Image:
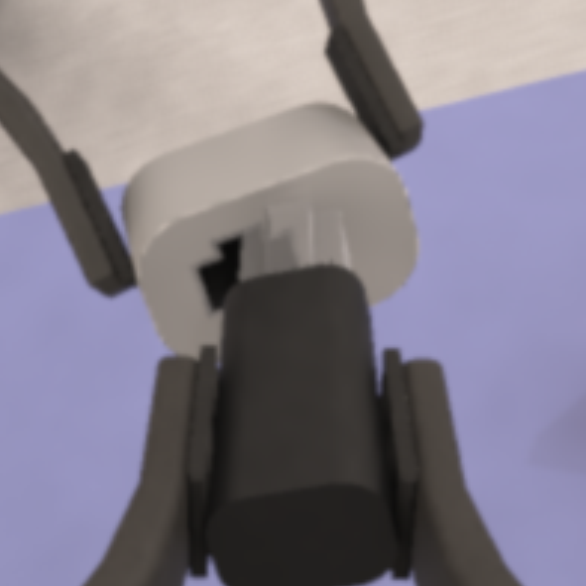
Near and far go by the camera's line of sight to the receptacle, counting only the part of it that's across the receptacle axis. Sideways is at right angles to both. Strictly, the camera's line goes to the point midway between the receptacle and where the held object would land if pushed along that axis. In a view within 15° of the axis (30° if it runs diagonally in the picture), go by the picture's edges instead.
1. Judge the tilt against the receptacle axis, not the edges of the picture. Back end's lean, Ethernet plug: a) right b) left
b
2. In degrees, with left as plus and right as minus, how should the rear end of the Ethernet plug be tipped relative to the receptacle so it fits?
-13.3°
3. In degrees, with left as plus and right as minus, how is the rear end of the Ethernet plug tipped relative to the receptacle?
+13.3°
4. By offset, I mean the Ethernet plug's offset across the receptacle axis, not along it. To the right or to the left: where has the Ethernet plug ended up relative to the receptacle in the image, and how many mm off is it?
To the right, 7 mm
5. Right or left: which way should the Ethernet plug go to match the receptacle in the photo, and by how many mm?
Left, 7 mm
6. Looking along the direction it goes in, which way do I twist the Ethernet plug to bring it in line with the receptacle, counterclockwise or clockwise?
Twist it 3.3° counterclockwise.
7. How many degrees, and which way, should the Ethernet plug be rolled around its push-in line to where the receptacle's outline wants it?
3.3° counterclockwise.
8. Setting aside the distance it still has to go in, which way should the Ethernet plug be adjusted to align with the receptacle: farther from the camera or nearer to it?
Farther
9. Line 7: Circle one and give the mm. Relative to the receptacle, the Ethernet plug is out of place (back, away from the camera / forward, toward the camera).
Forward, toward the camera, 4 mm
